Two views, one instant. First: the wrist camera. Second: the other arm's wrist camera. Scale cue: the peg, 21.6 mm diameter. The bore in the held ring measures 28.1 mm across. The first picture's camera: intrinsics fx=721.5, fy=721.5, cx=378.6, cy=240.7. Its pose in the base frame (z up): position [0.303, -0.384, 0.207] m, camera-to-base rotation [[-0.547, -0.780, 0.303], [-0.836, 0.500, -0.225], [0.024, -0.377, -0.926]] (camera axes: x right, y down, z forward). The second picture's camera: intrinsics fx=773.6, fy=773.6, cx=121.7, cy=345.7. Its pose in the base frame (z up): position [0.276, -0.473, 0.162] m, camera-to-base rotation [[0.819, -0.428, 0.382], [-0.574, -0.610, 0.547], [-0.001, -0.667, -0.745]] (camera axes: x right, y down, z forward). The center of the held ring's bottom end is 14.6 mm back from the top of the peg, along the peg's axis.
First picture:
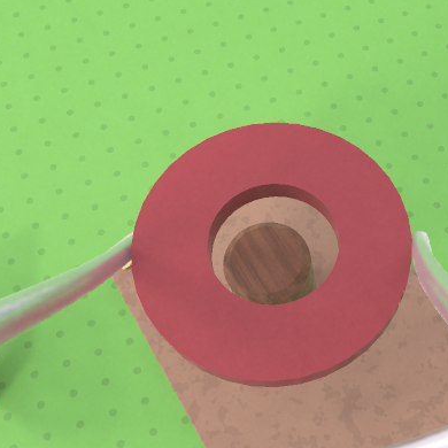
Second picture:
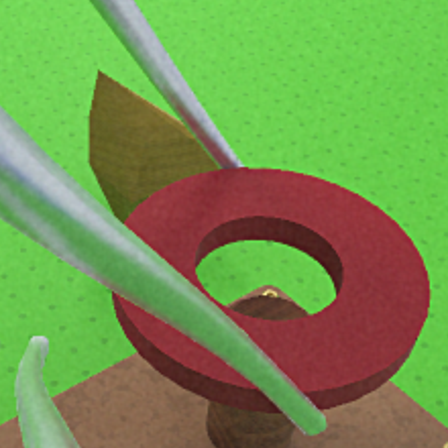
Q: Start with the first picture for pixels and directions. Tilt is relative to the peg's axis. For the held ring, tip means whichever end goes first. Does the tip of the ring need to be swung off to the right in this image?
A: Yes.
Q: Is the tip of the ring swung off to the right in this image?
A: No.
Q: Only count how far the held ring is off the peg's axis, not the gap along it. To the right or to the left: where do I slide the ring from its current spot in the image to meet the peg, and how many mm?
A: To the left, 3 mm
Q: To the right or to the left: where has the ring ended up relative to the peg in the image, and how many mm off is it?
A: To the right, 3 mm
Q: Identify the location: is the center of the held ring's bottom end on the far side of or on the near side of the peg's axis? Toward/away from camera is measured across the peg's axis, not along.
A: Near side
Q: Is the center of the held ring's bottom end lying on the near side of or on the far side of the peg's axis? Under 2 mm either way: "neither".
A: Near side
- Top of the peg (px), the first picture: (266, 259)
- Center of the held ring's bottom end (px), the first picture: (275, 253)
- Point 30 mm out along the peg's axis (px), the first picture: (248, 207)
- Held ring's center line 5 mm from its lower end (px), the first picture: (274, 244)
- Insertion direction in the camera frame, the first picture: [-0.02, 0.38, 0.93]
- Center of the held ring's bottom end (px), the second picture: (263, 288)
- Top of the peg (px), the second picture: (270, 324)
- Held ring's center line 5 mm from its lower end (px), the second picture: (267, 270)
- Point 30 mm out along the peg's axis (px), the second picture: (293, 212)
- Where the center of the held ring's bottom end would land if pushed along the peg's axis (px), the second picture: (254, 339)
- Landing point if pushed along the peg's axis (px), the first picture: (282, 275)
